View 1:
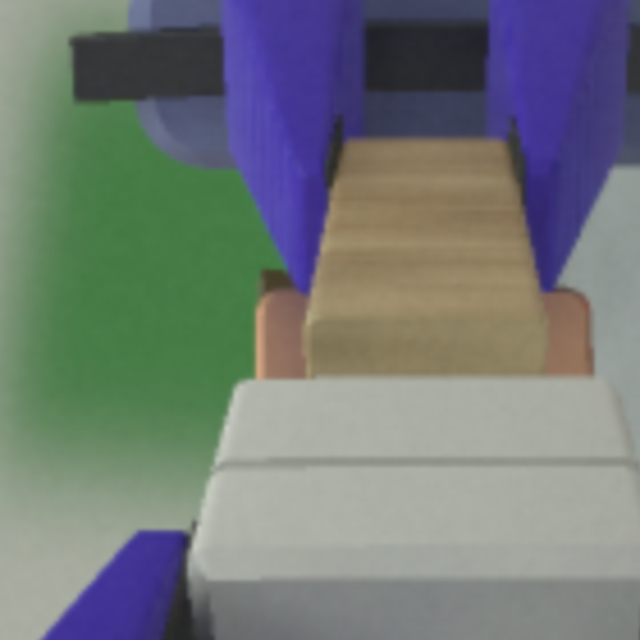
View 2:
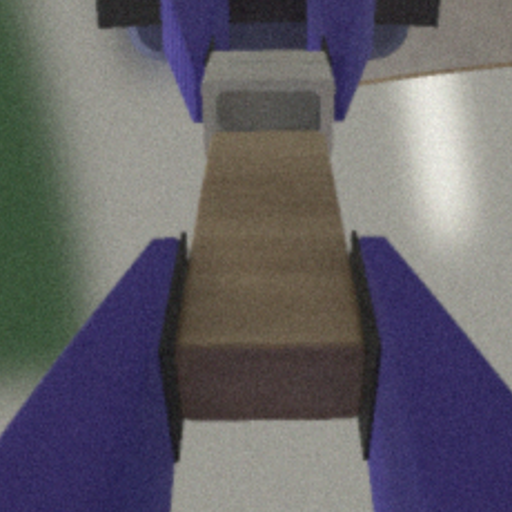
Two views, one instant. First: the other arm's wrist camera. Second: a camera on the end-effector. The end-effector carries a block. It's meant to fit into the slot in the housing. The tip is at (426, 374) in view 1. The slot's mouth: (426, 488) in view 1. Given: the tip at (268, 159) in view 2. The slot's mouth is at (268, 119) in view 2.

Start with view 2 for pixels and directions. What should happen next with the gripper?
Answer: It's lined up and straight, so slide it straight in.
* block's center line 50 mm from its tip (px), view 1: (425, 202)
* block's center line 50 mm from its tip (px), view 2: (269, 332)
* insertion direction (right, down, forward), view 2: [-0.03, -0.60, 0.80]
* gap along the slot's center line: 20.4 mm
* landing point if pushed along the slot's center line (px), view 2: (268, 119)
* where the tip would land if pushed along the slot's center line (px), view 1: (426, 488)
